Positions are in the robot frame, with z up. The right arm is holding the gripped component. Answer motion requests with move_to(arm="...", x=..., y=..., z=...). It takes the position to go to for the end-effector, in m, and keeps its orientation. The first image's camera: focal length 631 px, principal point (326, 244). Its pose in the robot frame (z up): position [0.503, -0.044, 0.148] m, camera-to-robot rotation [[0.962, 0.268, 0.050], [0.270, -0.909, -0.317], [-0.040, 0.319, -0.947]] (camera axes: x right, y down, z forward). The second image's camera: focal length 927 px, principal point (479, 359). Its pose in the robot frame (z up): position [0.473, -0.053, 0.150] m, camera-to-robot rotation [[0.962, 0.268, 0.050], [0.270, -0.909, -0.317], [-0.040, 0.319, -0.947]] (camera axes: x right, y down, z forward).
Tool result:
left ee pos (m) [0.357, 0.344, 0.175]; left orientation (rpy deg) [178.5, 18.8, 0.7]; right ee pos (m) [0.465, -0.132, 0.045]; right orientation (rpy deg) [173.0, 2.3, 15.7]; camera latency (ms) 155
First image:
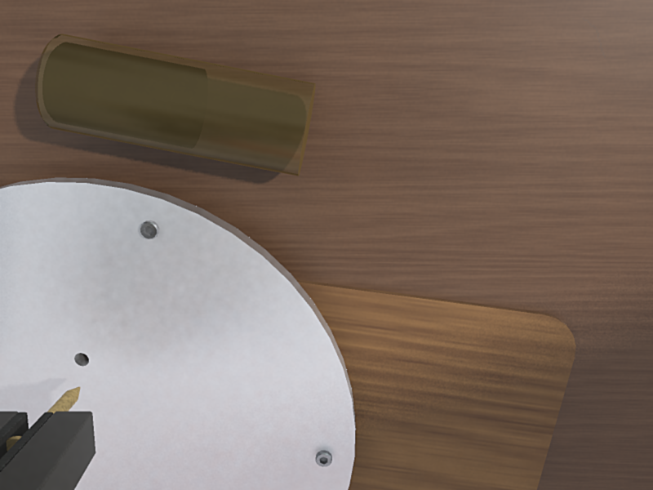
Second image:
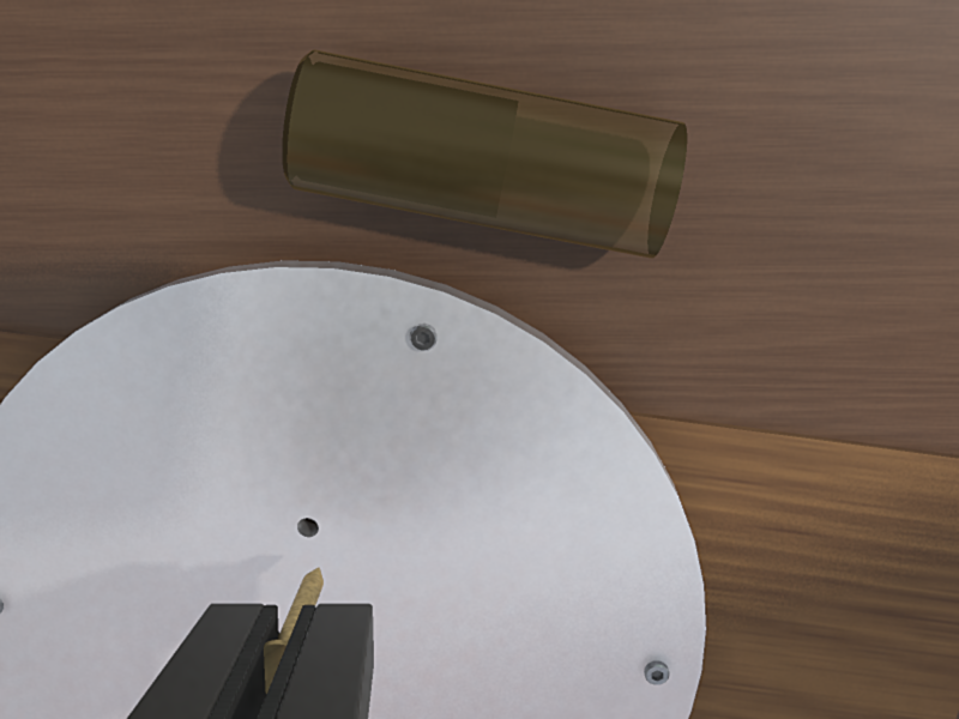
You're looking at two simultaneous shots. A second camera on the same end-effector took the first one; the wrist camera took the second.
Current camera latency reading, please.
155 ms
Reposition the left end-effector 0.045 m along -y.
move_to(arm="left", x=0.357, y=0.299, z=0.175)
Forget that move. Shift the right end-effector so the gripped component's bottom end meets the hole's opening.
move_to(arm="right", x=0.461, y=-0.132, z=0.034)
